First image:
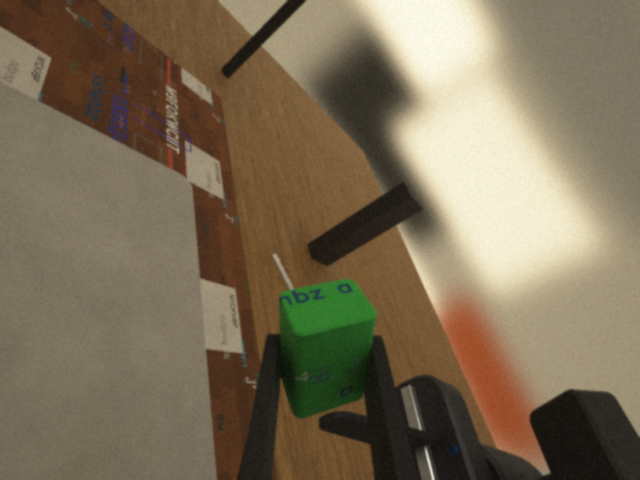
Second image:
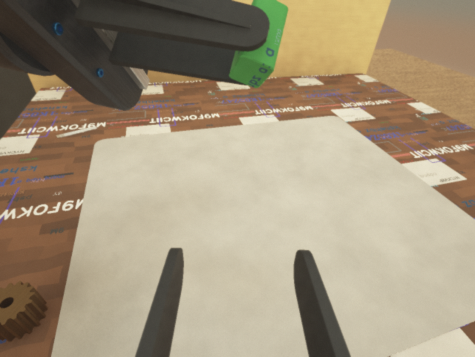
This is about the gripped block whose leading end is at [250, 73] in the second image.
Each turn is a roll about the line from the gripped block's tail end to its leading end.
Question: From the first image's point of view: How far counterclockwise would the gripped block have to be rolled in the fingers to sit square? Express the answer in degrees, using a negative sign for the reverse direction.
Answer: -19.7
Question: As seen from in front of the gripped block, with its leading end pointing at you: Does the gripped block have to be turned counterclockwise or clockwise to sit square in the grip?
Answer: Counterclockwise
